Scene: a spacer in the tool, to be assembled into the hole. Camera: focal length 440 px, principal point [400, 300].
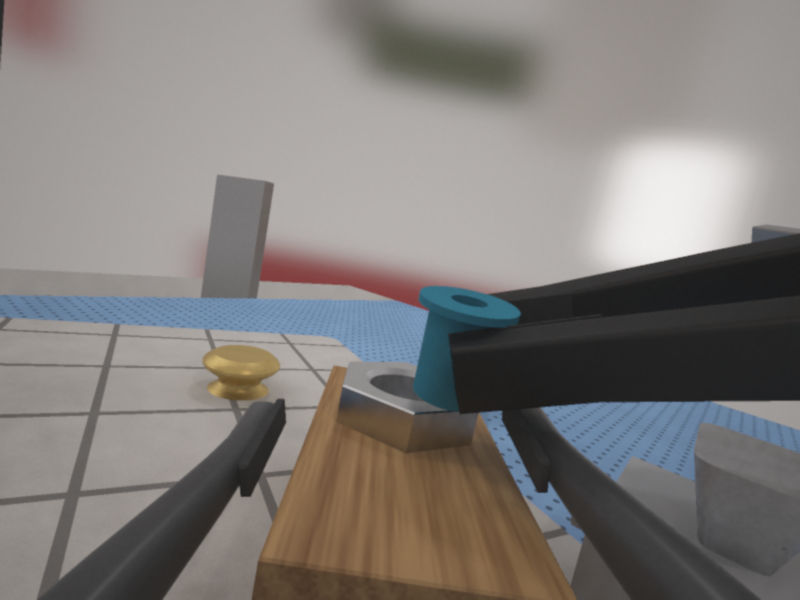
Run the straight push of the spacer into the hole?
No. Tilt the spacer's rear end 7° away from the viewer, pivoting on its lower end. Shift the spacer 0.0108 m to the left and 0.0105 m away from the viewer. Then slide it straight in.
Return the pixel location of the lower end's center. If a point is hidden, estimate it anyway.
[447, 392]
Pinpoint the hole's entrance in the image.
[409, 383]
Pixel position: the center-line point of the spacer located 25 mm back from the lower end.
[468, 303]
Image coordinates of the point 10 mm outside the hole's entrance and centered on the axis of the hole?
[416, 350]
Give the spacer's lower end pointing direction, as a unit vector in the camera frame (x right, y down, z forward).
[-0.18, 0.95, 0.27]
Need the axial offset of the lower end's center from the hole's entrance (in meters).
0.0033 m
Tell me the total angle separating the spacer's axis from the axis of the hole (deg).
7°
